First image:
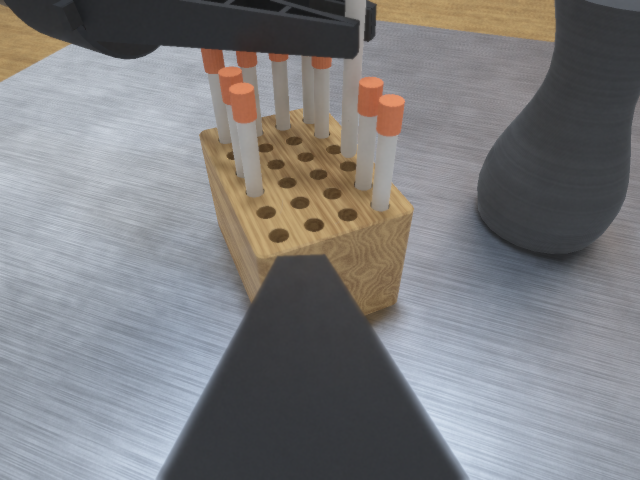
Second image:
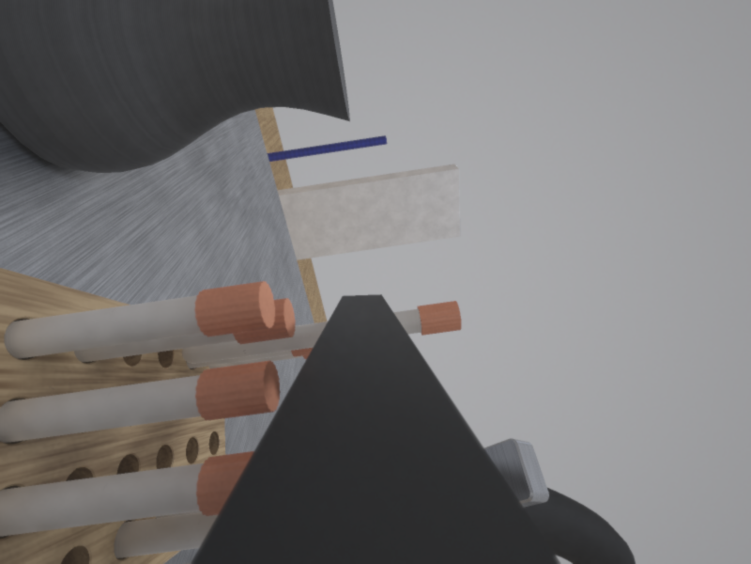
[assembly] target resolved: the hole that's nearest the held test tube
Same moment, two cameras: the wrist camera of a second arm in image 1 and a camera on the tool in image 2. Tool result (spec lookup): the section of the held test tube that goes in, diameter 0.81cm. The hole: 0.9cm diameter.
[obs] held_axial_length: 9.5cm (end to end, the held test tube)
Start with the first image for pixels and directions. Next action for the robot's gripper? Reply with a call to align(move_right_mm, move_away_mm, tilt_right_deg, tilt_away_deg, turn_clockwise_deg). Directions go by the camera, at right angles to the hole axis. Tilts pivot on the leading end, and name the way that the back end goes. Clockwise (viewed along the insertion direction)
align(0.2, 0.3, 0, 0, 0)
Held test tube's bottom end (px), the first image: (348, 156)
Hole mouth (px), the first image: (348, 166)
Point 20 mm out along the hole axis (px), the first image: (349, 131)
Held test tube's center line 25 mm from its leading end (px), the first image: (350, 111)
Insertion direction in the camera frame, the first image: [0.00, 0.71, 0.70]
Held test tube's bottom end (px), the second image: (183, 353)
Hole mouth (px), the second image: (166, 354)
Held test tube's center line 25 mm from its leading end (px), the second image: (255, 343)
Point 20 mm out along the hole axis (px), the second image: (223, 346)
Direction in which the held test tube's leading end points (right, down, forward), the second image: [-0.99, 0.14, 0.02]
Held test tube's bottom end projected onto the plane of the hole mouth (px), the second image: (166, 355)
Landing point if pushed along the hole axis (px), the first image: (347, 166)
